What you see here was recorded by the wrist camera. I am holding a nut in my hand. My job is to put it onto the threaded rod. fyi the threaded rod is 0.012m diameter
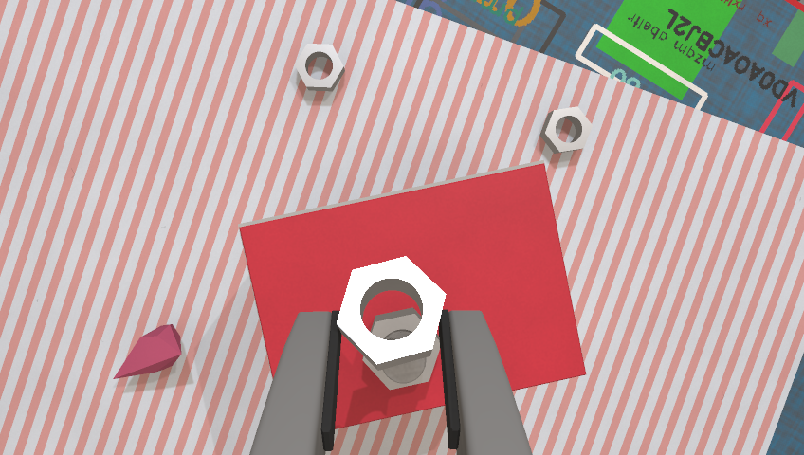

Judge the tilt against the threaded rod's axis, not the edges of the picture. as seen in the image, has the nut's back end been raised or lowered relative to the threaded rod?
it's been raised.
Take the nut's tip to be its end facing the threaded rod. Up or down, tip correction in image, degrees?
Up 22°
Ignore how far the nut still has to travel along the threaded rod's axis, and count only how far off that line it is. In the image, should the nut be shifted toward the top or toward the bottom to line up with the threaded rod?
Toward the bottom
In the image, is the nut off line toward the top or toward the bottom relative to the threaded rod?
Toward the top
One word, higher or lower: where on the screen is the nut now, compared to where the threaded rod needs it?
higher
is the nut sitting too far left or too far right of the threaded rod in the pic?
too far left
